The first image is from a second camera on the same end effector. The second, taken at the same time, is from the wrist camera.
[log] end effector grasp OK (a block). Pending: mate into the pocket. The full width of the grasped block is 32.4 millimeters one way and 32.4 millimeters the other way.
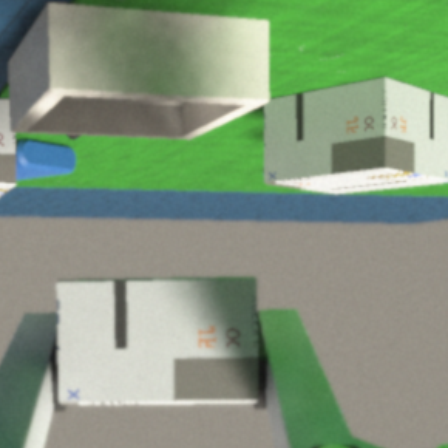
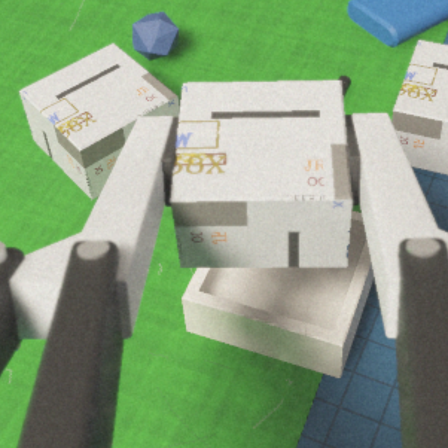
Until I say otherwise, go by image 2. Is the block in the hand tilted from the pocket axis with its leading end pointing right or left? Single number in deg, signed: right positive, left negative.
0
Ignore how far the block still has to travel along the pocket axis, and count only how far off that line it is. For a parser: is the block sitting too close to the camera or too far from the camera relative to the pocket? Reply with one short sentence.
It is too close to the camera.
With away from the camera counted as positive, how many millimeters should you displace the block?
10.5 mm
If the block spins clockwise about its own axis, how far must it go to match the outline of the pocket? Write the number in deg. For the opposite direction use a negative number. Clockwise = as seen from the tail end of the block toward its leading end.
20
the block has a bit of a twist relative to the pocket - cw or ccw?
ccw
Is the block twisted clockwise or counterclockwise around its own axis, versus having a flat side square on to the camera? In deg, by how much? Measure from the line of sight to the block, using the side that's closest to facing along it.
Clockwise, 2°
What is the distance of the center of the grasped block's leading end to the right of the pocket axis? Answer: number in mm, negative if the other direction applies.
-5.1
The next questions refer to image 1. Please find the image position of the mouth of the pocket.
(130,118)
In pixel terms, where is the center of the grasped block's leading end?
(158,279)
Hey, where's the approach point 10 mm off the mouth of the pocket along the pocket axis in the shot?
(131,172)
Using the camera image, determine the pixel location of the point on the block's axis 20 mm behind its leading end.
(160,391)
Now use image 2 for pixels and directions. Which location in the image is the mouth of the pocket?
(287,256)
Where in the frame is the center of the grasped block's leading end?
(263,206)
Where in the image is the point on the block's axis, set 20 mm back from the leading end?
(261,137)
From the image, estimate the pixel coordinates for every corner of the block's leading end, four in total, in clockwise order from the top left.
(192,153), (335,151), (344,266), (183,267)
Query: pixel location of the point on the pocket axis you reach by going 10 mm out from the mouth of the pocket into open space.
(287,230)
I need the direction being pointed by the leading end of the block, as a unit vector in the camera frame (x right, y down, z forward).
[0.04, 0.70, 0.71]
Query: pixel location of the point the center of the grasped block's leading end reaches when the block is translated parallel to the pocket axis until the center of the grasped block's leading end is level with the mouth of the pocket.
(266,292)
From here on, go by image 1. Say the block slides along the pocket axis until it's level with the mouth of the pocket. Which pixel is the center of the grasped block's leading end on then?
(156,106)
